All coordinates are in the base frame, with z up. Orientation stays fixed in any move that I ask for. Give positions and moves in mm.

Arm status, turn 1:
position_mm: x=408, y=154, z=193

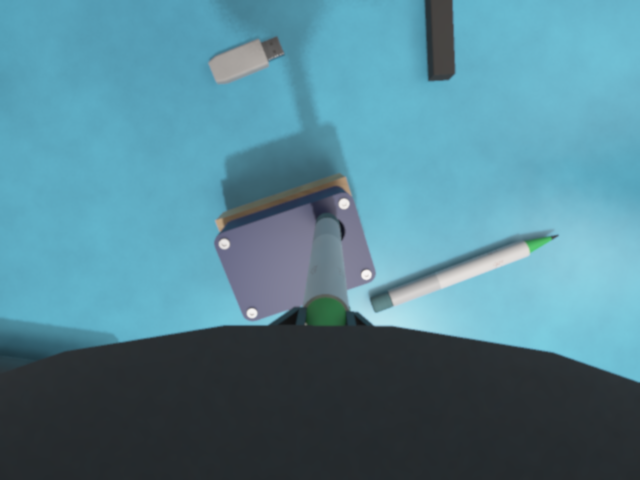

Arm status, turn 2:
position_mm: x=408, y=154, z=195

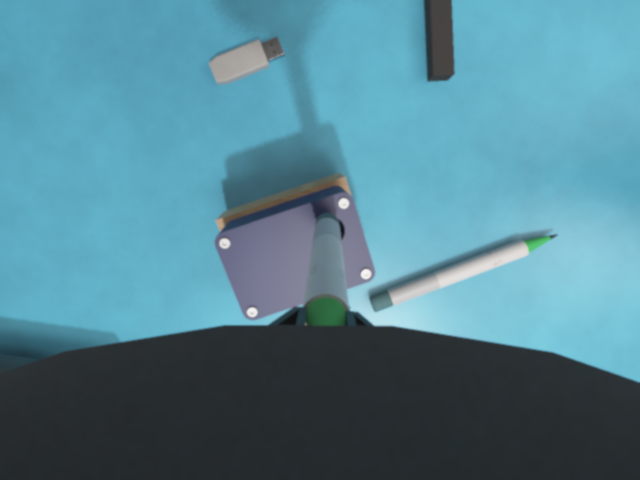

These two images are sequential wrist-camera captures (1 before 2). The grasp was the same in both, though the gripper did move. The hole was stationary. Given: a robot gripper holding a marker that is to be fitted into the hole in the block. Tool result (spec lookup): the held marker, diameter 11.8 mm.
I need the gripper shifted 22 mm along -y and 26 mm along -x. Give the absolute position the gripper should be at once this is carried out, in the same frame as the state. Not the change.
x=382, y=132, z=195

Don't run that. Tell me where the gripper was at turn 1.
x=408, y=154, z=193
